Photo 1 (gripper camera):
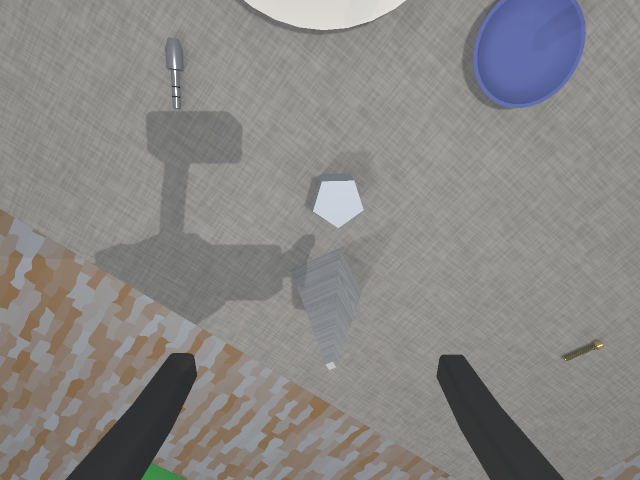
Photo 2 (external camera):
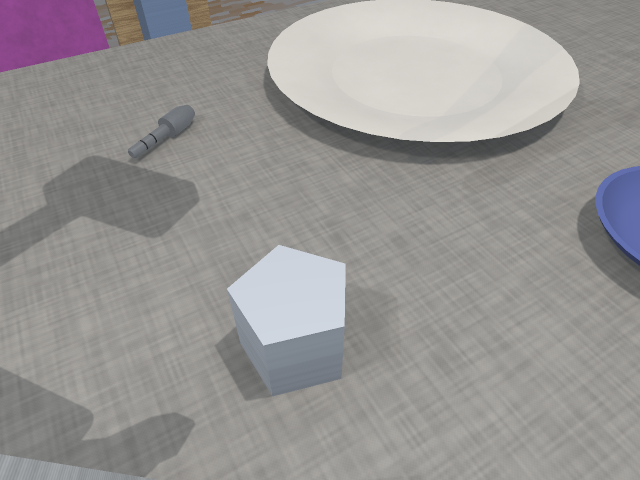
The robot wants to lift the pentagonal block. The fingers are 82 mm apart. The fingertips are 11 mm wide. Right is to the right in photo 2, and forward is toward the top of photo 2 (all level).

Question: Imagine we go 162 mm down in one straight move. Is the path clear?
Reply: Yes.
